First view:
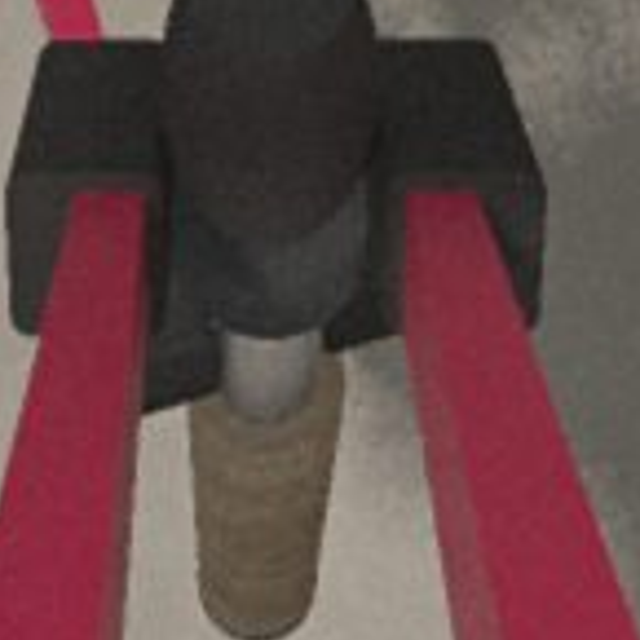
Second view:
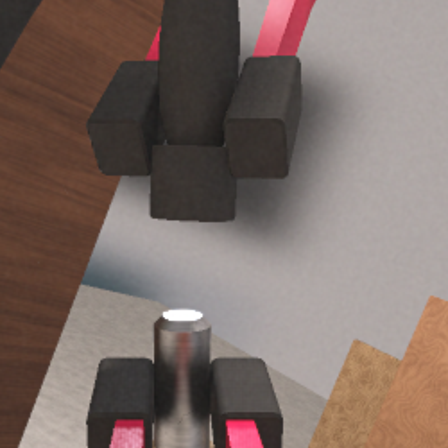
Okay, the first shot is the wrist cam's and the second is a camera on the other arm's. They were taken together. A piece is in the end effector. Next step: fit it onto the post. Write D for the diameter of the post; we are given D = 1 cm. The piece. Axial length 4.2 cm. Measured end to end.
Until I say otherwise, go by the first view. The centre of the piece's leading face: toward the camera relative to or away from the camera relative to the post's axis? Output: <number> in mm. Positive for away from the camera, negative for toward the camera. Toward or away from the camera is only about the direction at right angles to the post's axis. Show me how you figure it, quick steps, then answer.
The first view: leading end at (268, 243), post at (270, 275)
The second view: leading end at (192, 218), post at (182, 315)
Let g be the gap along the axis, d the offset away from the first view's camera, and s the offset to the right in the first view
s ≈ -0.2 mm
In the first view it looks 2.4 mm out along the axis: 0.38 g + 0.93 d = 2.4
In the second view it looks 16.7 mm out along the axis: 0.96 g - 0.25 d + 0.09 s = 16.7
Solving: g = 16.3 mm, d = -4.1 mm
Answer: -4.1
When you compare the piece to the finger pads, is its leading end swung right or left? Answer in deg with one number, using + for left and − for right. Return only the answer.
-1
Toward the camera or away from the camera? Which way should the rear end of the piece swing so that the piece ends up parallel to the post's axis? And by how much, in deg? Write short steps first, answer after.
If it were straight, the piece would be seen about 23° from end-on
It's seen about 19° from end-on
Its rear end leans 23 - 19 = 4° toward the camera, so its leading end points away from the camera
Answer: away, 4 deg
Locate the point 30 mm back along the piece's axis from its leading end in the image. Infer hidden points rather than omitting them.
(269, 76)
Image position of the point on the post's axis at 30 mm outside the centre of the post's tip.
(277, 110)
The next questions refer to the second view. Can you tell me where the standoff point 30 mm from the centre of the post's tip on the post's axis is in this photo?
(183, 138)
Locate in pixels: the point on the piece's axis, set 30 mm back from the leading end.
(199, 40)
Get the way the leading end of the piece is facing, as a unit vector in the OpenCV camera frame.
[-0.04, 0.99, 0.13]
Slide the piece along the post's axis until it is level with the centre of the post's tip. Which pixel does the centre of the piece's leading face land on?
(191, 309)
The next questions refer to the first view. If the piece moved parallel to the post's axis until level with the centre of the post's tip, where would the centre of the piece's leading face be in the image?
(265, 322)
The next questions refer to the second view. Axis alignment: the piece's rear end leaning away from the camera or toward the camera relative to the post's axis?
away
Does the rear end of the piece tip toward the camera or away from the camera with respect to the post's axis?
away
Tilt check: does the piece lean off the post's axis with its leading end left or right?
left
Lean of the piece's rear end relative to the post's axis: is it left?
no
